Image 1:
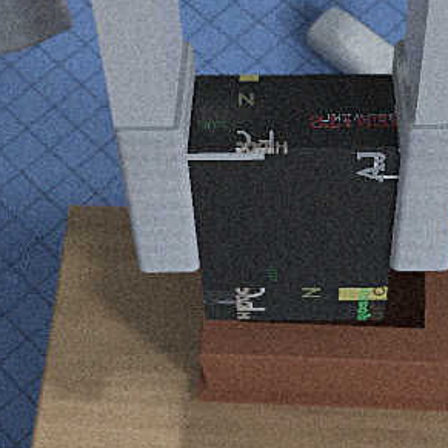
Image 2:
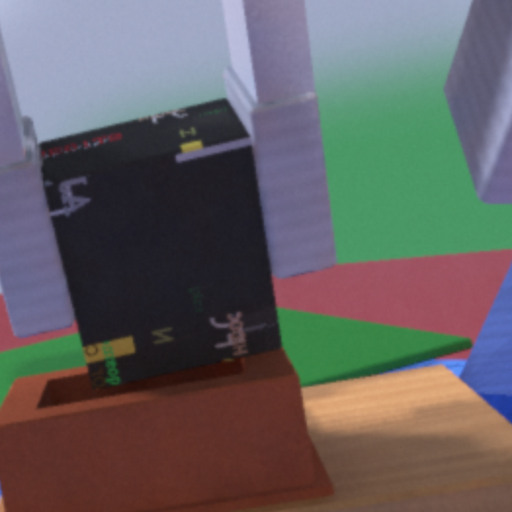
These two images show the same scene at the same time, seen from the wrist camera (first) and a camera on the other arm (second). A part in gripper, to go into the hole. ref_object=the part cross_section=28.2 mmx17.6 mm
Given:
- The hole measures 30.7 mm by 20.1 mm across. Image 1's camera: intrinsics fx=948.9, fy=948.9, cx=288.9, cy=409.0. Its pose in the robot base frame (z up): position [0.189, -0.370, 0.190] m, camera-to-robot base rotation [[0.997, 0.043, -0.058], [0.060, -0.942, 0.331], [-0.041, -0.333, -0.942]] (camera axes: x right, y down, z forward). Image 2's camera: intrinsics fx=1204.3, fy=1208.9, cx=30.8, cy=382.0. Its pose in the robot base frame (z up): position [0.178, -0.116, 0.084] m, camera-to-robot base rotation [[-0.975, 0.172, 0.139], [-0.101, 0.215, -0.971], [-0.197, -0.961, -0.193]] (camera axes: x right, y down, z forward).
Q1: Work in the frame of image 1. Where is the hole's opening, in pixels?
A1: [334, 270]
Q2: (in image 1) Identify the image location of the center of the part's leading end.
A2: [294, 282]
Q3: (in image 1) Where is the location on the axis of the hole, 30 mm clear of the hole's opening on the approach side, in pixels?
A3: [334, 169]
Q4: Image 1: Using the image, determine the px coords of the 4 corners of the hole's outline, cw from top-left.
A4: [247, 216], [426, 221], [424, 328], [239, 321]
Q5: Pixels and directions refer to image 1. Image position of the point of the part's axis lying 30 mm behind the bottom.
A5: [293, 129]
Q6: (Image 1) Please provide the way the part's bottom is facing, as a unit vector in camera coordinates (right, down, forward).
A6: [0.01, 0.61, 0.79]
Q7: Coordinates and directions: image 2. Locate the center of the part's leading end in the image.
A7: [179, 343]
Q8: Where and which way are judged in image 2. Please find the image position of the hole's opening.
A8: [141, 376]
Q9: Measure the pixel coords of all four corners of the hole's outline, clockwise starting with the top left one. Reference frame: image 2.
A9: [47, 379], [239, 345], [248, 372], [35, 409]
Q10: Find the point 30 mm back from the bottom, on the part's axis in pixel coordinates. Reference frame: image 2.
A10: [142, 159]
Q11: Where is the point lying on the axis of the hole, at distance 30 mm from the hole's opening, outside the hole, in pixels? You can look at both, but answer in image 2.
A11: [104, 177]
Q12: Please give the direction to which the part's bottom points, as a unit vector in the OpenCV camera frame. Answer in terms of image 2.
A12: [0.23, 0.85, 0.48]
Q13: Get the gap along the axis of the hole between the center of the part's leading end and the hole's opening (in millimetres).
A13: 3.2 mm
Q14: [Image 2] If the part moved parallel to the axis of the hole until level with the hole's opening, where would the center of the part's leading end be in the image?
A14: [182, 363]
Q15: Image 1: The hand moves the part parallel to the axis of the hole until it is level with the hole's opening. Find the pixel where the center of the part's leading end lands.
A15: [295, 291]
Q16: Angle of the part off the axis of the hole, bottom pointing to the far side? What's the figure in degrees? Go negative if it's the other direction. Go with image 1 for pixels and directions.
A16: -17.9
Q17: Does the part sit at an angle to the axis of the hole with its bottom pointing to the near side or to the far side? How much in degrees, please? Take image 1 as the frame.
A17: Near side, 17.9°
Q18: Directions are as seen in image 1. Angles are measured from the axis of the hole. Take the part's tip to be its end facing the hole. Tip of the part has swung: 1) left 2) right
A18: 1
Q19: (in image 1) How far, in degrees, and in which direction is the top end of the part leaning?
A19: 2.2° to the right
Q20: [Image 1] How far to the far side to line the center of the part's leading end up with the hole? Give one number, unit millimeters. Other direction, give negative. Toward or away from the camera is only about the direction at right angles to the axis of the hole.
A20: +3.6
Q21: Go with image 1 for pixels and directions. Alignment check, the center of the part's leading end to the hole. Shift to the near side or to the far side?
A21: Far side
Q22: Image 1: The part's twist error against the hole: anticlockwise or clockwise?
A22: The twist error is anticlockwise.
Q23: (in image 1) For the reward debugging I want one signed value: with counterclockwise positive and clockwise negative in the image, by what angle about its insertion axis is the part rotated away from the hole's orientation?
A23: 3.9°
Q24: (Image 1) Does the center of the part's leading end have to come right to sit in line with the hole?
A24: Yes
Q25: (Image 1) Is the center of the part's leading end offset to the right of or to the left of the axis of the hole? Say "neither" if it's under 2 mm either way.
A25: Left
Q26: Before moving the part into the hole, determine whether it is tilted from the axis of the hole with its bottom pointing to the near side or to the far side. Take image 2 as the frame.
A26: Far side
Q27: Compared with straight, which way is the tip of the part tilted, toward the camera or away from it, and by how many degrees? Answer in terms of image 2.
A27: Away from the camera, 18.0°
